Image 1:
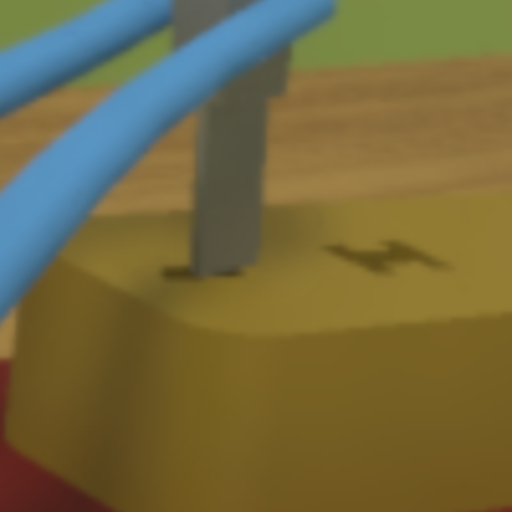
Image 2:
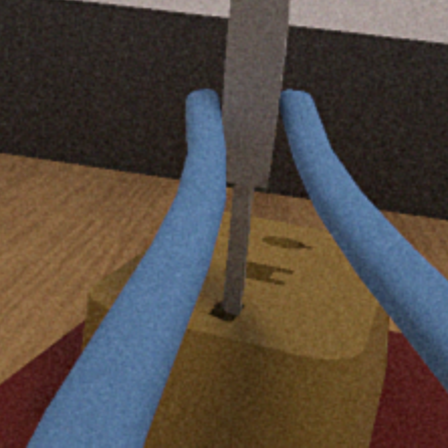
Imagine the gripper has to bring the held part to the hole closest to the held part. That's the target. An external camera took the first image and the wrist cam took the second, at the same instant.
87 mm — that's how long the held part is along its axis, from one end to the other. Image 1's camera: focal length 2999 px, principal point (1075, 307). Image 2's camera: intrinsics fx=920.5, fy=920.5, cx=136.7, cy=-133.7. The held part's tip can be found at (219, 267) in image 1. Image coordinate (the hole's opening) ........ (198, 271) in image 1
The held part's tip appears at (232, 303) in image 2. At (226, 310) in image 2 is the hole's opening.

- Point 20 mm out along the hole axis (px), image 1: (221, 74)
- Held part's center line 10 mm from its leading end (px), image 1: (225, 171)
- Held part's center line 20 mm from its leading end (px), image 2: (246, 163)
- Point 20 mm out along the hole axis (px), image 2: (239, 165)
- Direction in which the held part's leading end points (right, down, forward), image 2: [-0.10, 0.99, -0.06]
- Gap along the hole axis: 0.4 mm
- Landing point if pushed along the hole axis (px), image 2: (232, 306)
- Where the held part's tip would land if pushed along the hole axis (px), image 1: (219, 271)
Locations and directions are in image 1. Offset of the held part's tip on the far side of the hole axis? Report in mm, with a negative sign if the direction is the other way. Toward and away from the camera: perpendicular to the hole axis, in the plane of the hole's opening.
0.8
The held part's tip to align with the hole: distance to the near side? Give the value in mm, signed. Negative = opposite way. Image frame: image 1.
0.8
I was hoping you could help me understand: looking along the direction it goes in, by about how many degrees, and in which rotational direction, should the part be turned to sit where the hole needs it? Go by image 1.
9° clockwise
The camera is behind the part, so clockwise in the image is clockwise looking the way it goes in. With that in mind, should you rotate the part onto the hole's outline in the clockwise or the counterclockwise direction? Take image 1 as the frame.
Rotate it in the clockwise direction.
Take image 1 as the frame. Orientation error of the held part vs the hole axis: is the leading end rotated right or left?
Right
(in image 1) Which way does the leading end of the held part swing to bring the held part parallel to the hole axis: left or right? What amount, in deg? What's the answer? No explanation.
3° left
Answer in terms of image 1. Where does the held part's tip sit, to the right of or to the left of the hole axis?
Right
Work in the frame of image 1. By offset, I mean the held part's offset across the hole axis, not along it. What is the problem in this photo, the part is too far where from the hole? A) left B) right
B
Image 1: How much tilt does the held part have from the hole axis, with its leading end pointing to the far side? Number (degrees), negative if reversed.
3
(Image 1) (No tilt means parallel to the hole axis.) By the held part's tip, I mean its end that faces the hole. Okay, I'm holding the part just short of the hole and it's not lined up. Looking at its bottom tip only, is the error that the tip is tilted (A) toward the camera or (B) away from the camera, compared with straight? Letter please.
B
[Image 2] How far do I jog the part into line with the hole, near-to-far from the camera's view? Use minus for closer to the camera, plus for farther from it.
-1.9 mm
